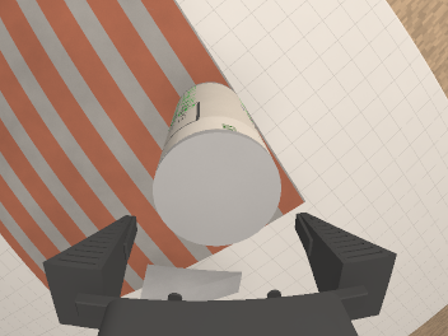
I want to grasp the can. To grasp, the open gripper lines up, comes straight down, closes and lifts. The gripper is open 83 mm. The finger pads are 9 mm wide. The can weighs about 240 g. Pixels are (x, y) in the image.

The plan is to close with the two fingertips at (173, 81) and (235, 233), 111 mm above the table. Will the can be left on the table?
No.
